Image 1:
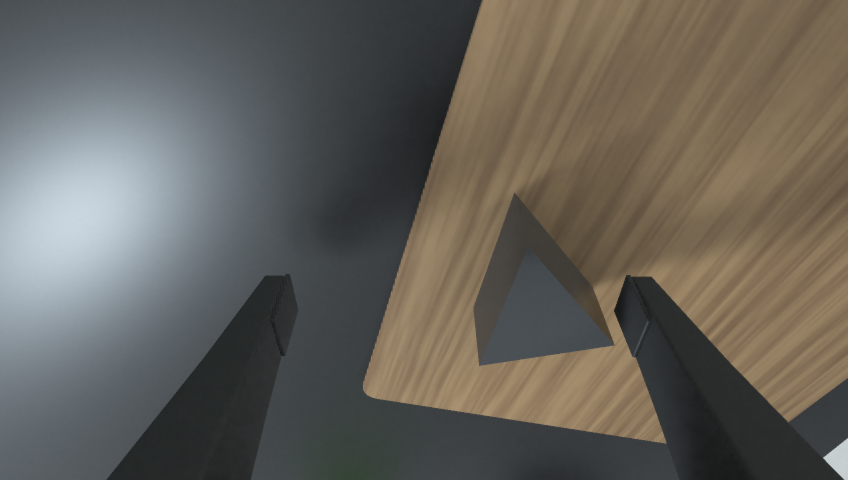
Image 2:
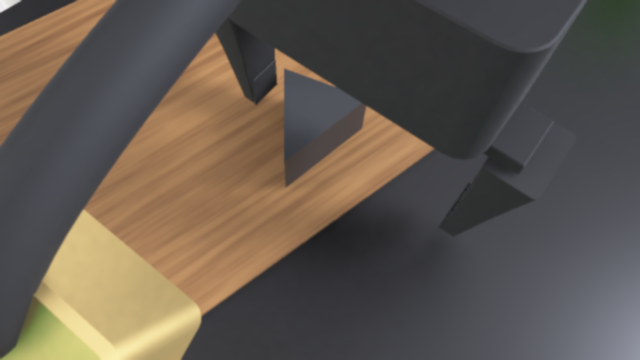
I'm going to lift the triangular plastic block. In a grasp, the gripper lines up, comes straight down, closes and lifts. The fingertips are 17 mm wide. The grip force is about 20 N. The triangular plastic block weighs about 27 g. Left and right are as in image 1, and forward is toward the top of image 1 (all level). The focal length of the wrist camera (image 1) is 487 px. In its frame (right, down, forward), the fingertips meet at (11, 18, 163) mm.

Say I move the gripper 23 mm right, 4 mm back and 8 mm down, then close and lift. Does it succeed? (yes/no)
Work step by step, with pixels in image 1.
Open fingertips: (367, 284) and (676, 285)
Their height above the table: 6 mm
Way in: clear.
The fingers overlap it by 21 mm from their tips.
Width at the pads: 41 mm
Once gripped, the pads press on it about 5° from head-on.
Weight: about 27 g
Center of mass: (533, 293), 6 mm horizontally from the middle of where it's gripped
The pads can hold that.
Answer: yes

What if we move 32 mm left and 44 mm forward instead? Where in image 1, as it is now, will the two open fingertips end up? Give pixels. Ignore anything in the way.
(155, 179) and (544, 180)

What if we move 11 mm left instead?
(261, 292) and (585, 292)
